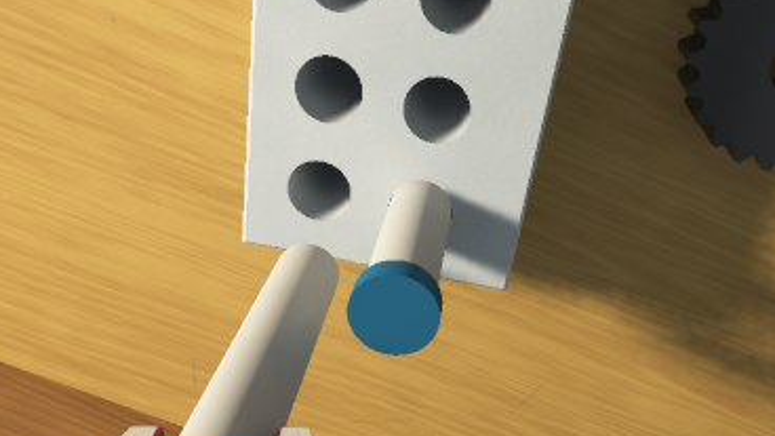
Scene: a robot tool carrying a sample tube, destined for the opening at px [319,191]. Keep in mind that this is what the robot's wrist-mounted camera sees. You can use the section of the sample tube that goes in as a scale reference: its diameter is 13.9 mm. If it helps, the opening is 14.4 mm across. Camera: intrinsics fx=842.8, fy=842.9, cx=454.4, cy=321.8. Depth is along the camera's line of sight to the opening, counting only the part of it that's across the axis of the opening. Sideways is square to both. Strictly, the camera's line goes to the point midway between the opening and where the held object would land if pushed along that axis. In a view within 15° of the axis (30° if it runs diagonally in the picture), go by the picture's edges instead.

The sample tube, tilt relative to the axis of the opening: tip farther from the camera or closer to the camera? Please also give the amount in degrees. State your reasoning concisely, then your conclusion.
Tip at [308, 271]
50 mm back along its center line: [255, 387]
If it were straight, that would be at [245, 406]
The difference has a component of 21.1 px closer to the camera
At about 4.61 px/mm, that's 21.1 / 4.61 = 4.6 mm
Its tail end leans asin(4.6 / 50) = 5° that way, so its tip points farther from the camera
Answer: 5° farther
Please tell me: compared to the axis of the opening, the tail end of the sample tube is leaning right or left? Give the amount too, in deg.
0°
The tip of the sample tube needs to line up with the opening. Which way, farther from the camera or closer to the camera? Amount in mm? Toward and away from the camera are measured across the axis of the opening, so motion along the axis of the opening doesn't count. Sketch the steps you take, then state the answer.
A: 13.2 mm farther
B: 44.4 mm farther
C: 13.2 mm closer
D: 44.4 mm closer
Tip at [308, 271], opening at [319, 191]
Gap along the axis ≈ 11.4 mm
Pushed straight in, it lands at [319, 248]
Its miss has a component of 51.1 px farther from the camera
Scale that way ≈ 3.88 px/mm
Offset = 51.1 / 3.88 = 13.2 mm
Answer: C
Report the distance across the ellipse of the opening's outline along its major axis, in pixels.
66
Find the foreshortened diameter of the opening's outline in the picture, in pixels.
58
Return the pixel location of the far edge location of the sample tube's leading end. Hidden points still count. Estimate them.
[297, 293]
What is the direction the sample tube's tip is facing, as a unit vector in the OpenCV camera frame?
[0.02, -0.44, 0.90]
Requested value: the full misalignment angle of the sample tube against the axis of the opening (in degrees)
5
